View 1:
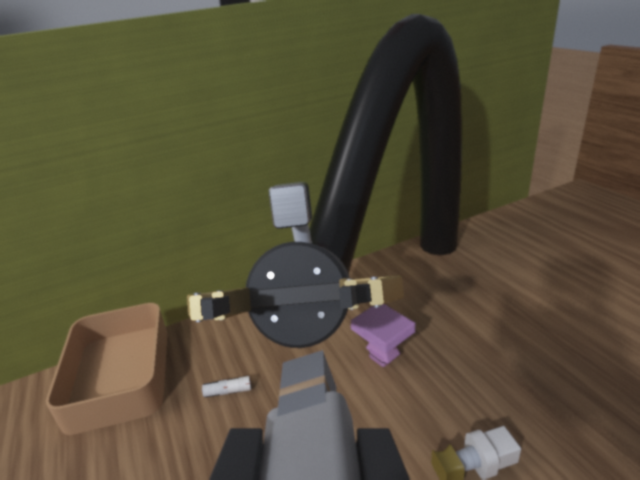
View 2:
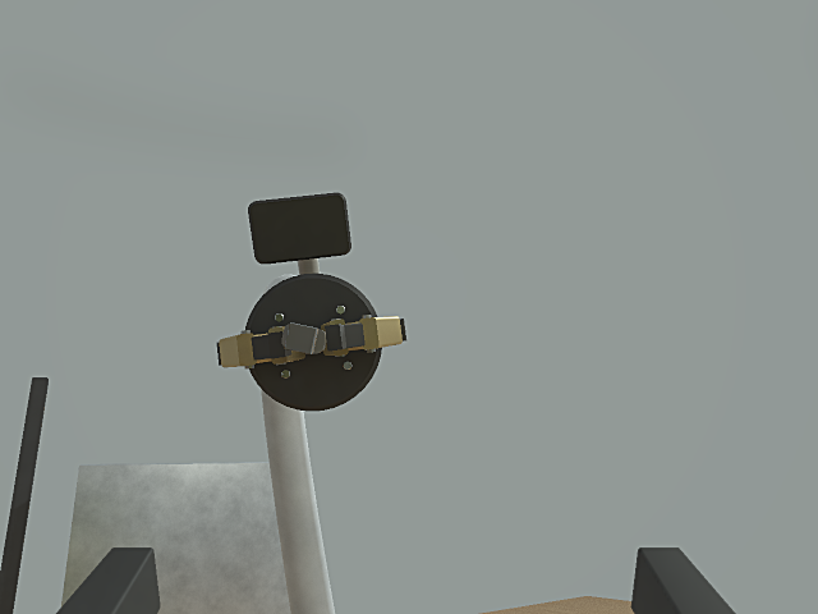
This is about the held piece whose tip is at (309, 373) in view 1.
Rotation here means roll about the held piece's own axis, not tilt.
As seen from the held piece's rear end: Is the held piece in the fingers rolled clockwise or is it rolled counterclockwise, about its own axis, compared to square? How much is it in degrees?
Counterclockwise, 19.1°
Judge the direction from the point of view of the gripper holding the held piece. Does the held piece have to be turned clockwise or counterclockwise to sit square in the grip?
Clockwise
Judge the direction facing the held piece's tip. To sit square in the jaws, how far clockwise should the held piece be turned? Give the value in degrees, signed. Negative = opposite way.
-19.1
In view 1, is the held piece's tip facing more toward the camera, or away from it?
Away
